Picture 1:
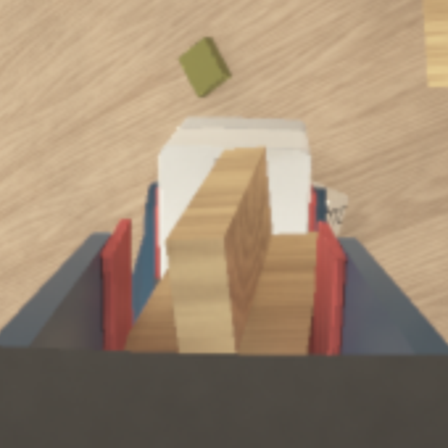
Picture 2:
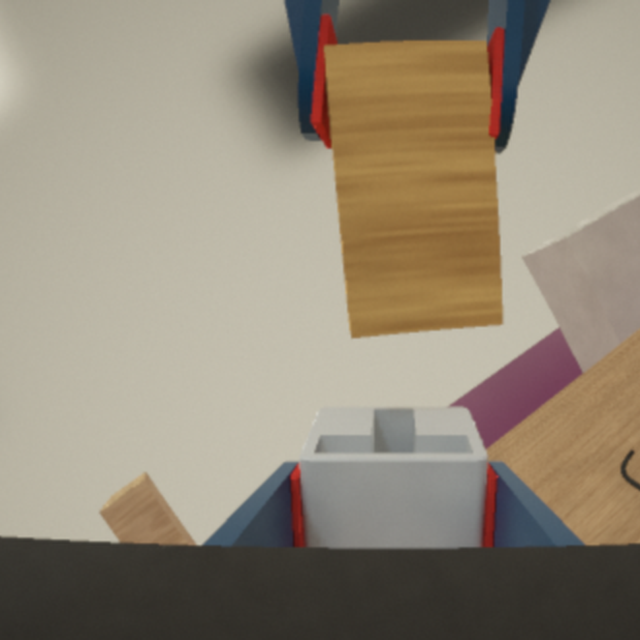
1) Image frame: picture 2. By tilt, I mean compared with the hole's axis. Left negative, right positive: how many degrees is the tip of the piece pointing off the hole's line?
4°
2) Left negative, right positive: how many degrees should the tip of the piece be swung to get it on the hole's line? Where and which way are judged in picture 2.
-4°
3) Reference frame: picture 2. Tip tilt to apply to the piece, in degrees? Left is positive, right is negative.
+4°
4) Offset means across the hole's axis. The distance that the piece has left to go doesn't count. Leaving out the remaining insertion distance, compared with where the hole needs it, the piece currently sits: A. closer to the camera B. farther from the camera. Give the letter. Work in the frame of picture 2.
B
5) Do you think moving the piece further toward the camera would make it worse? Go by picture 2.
No
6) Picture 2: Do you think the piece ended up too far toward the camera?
No
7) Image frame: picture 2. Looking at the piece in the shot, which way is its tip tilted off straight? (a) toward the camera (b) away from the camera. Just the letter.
b
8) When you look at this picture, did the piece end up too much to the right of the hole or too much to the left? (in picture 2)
right
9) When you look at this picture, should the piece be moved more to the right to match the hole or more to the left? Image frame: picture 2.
left
